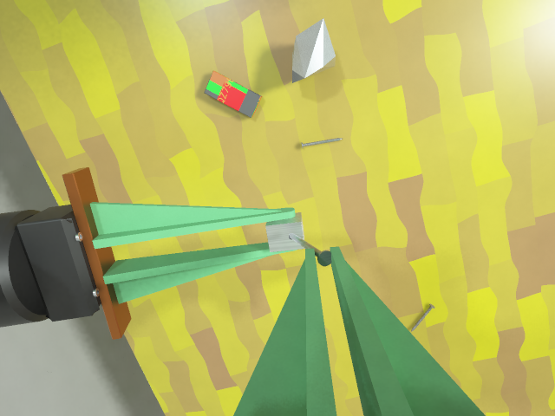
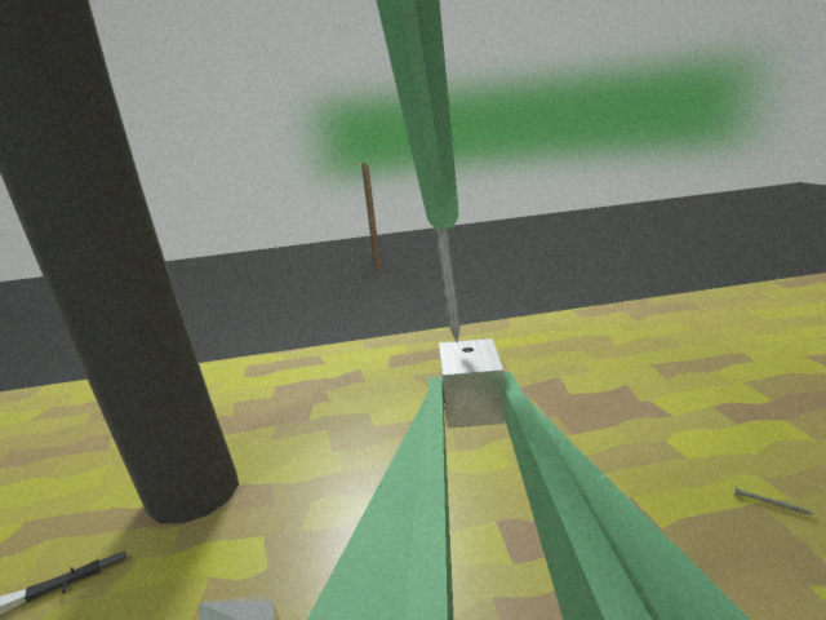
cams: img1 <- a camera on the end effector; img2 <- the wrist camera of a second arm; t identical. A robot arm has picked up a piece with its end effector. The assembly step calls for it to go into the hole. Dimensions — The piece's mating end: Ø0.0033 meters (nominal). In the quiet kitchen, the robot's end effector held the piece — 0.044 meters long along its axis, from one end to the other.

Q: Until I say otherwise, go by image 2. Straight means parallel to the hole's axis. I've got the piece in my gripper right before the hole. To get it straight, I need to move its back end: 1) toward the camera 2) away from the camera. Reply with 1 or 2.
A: 1
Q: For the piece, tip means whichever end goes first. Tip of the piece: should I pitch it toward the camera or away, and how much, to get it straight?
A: Away, 24°
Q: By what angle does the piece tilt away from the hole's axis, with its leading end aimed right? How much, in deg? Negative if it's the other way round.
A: 4
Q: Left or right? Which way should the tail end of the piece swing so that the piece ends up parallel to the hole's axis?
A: right
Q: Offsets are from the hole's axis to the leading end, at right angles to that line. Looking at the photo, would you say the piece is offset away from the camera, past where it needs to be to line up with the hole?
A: No
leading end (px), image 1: (289, 233)
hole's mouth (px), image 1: (291, 236)
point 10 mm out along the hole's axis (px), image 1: (291, 243)
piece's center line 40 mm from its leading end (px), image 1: (321, 255)
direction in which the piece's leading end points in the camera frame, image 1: [-0.33, -0.19, 0.92]
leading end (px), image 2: (457, 342)
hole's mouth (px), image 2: (467, 349)
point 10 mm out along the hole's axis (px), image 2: (466, 319)
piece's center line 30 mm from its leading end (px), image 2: (443, 242)
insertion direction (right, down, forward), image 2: [0.09, 0.92, 0.38]
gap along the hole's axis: 0.003 m
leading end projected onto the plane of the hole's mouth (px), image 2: (457, 352)
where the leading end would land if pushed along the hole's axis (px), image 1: (289, 231)
